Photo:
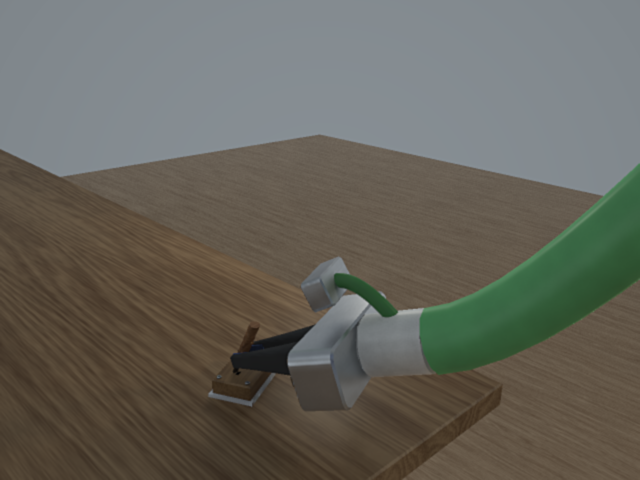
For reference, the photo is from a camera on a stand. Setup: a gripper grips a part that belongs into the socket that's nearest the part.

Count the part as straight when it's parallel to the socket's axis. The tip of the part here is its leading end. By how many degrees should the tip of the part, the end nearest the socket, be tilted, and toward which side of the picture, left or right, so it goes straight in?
19° to the right

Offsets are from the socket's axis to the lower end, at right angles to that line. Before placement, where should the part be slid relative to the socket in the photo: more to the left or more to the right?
It should be slid more to the right.

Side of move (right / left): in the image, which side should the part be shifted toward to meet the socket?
Right

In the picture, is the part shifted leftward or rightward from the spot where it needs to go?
It's shifted leftward.

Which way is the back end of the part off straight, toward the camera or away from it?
Toward the camera, by 10°.
